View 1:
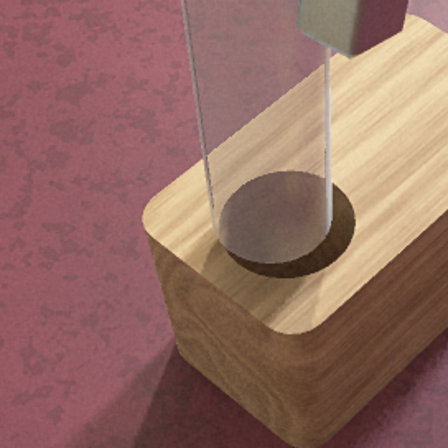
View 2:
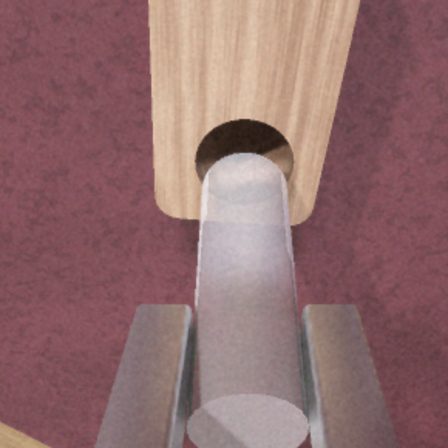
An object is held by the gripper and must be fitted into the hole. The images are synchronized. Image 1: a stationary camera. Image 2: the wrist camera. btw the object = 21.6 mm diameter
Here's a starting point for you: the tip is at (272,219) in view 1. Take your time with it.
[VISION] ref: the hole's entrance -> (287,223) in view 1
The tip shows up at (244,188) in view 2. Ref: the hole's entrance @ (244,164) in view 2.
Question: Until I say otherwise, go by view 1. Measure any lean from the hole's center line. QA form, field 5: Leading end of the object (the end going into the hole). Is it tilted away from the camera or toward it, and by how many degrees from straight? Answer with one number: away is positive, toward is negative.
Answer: -2°
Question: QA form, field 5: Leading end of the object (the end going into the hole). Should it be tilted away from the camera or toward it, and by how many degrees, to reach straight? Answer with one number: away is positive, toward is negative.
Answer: 2°
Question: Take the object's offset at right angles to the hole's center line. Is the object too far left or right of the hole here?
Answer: left
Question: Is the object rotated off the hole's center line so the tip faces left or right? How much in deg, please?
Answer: Left, 2 degrees
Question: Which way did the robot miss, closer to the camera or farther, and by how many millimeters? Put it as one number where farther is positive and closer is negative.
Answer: -2.8 mm
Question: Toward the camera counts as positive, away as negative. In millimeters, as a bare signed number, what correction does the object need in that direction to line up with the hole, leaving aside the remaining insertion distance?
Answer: -2.8
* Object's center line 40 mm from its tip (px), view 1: (259,46)
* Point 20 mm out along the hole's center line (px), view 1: (278,148)
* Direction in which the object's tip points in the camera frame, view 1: [-0.03, 0.54, 0.84]
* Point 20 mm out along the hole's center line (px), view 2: (244,215)
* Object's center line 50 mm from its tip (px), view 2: (246,332)
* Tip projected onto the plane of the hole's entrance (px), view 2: (244,177)
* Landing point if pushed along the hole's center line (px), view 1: (274,236)
